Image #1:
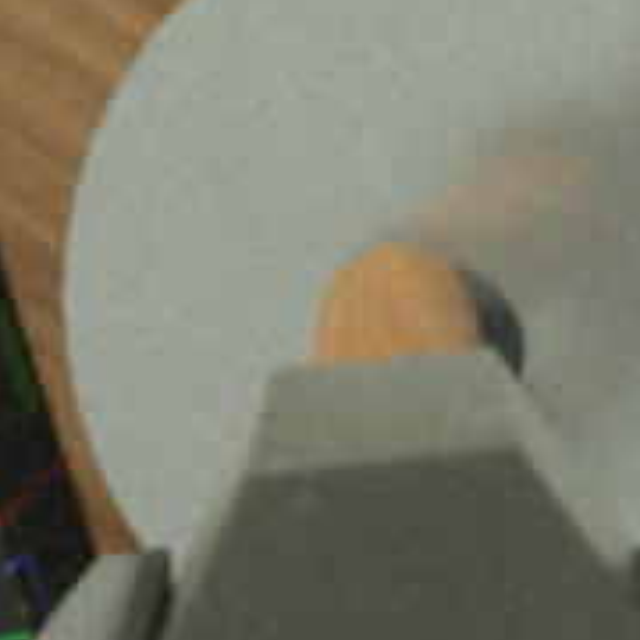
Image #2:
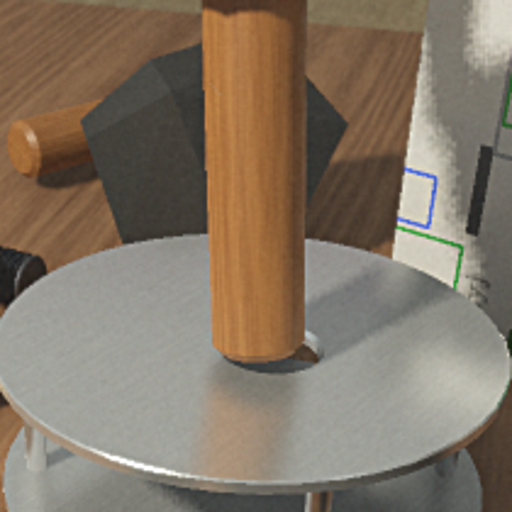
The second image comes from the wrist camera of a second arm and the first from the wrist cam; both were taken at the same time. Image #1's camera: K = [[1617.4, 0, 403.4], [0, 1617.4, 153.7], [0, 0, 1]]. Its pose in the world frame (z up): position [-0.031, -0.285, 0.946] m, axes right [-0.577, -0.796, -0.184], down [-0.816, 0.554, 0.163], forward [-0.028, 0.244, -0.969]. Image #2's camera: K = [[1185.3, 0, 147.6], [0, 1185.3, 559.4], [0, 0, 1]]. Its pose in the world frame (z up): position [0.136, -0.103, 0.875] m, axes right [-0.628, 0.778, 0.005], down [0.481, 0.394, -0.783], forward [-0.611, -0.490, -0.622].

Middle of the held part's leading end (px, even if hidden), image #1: x=397, y=318
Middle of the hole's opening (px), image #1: x=439, y=354
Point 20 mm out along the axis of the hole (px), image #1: x=410, y=404
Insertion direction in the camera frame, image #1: [0.18, -0.16, 0.97]
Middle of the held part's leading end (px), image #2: x=258, y=350
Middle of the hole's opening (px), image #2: x=271, y=347
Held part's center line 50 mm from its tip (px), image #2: x=255, y=97
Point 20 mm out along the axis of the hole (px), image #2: x=278, y=260
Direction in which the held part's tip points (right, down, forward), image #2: [0.05, 0.88, 0.47]
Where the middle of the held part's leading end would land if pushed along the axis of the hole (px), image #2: x=257, y=361
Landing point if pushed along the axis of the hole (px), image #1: x=401, y=313

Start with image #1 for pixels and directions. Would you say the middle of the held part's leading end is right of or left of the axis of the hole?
Left

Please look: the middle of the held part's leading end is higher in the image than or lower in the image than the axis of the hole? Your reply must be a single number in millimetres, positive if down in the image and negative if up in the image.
-5

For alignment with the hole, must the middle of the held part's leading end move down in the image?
Yes

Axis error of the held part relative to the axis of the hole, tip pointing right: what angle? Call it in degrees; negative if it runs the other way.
-11.1
